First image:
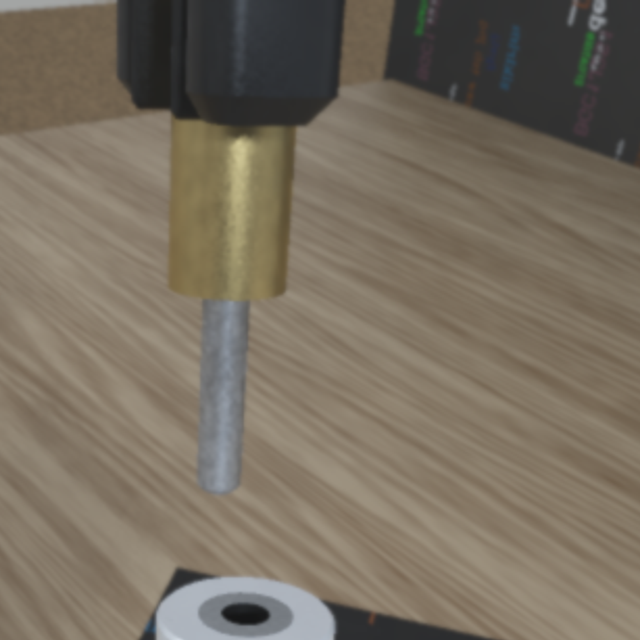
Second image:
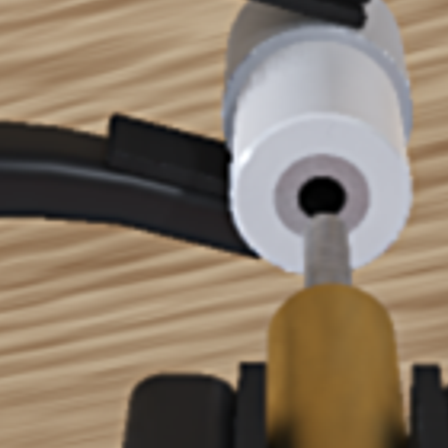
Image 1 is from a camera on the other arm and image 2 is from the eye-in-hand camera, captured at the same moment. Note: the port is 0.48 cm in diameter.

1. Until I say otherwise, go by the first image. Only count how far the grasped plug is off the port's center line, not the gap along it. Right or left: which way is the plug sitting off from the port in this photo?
left
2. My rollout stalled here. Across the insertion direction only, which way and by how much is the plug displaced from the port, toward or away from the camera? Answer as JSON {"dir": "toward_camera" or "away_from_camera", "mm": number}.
{"dir": "toward_camera", "mm": 1.2}
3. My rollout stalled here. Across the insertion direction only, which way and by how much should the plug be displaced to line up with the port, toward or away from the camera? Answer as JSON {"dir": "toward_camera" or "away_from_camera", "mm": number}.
{"dir": "away_from_camera", "mm": 1.2}
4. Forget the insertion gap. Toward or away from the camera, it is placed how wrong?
Too much toward the camera
